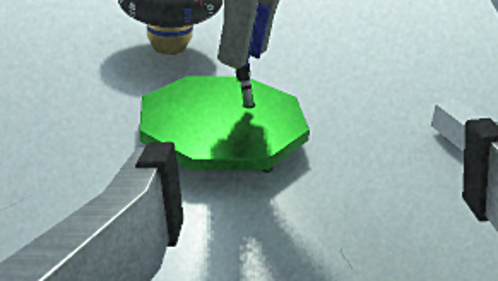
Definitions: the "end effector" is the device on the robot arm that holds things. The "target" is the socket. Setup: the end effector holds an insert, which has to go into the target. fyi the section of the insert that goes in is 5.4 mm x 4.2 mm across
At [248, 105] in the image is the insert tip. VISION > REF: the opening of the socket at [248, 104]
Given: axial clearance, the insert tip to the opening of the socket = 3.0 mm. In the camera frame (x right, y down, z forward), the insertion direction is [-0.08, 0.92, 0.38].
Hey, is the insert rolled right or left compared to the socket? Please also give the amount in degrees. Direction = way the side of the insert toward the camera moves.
Hard to tell from this view: probably between 24° left and 38° right. A closer look or another angle would help.

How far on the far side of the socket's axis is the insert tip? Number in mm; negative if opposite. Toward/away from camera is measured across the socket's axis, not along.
-6.1

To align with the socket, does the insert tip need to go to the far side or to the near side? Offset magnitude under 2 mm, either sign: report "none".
far side

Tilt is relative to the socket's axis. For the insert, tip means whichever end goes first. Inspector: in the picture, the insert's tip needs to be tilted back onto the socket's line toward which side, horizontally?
Left

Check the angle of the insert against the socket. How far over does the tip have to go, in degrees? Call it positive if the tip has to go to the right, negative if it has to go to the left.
-12°

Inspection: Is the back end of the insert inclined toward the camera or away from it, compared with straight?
The back end is inclined 12° away from the camera.

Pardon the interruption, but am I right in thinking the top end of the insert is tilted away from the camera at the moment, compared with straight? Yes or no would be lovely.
Yes
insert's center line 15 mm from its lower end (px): [243, 71]
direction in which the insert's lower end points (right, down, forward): [0.13, 0.98, 0.18]
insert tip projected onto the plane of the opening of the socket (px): [247, 111]
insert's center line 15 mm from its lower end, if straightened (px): [250, 73]
